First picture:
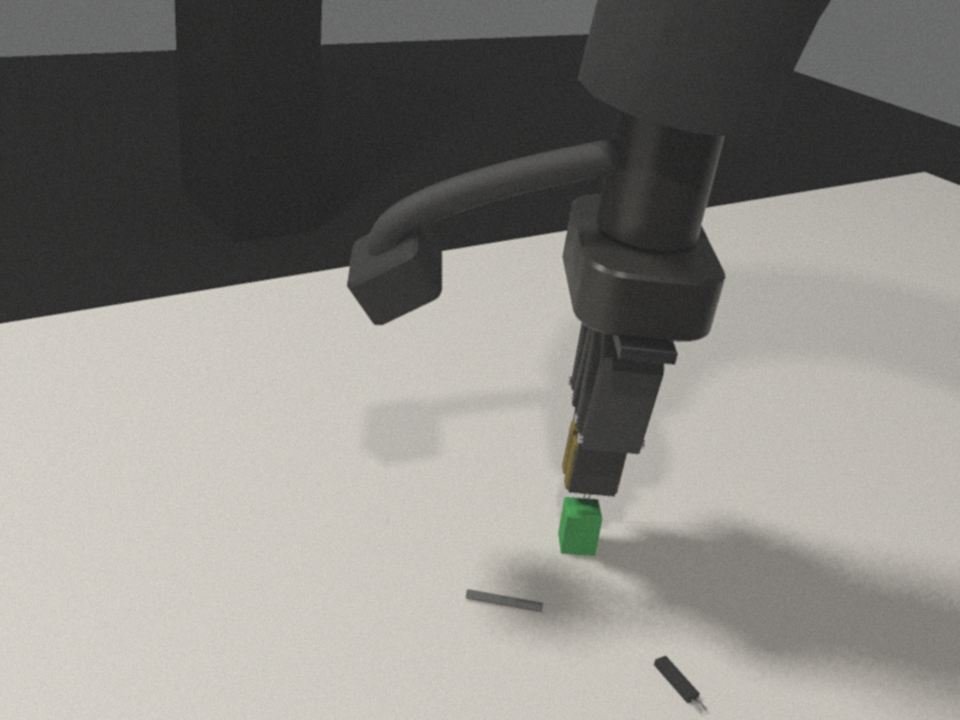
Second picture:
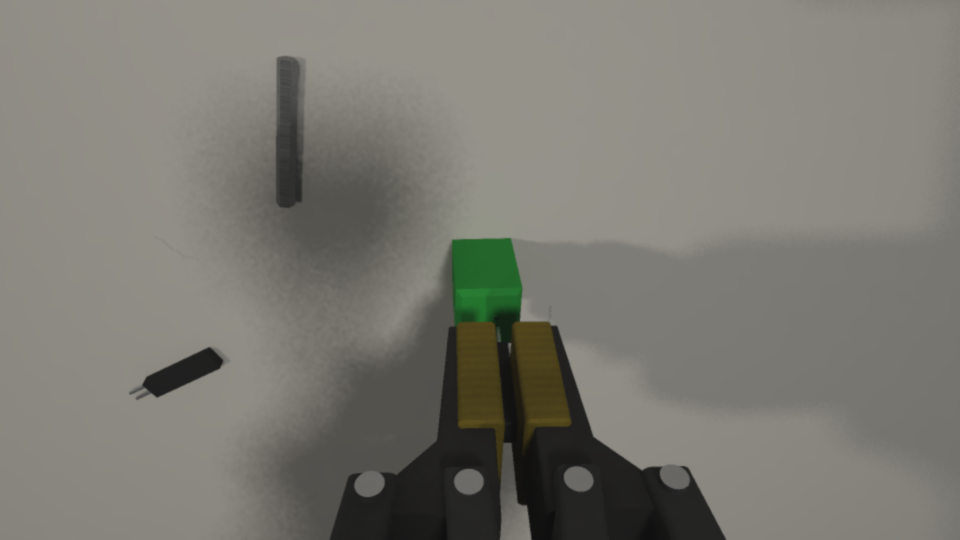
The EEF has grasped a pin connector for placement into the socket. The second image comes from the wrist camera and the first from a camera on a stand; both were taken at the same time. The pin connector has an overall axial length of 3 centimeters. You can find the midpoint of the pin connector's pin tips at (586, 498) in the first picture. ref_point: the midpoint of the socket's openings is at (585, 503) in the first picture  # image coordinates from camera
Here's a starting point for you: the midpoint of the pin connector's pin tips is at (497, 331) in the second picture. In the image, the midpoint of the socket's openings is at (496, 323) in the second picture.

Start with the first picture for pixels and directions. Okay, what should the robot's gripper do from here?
It's lined up and straight, so slide it straight in.
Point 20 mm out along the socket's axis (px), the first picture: (591, 470)
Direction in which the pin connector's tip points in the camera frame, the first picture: [-0.12, 0.85, 0.51]
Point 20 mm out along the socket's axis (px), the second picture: (505, 381)
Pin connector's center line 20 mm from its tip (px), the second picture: (503, 394)
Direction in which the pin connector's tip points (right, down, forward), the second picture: [-0.04, -0.58, 0.81]
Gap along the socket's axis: 3.1 mm
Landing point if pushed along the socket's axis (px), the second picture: (496, 323)
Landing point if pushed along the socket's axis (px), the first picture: (585, 503)

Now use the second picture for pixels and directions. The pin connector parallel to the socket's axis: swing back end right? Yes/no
Yes

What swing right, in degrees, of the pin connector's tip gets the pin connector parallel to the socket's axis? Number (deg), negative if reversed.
-2
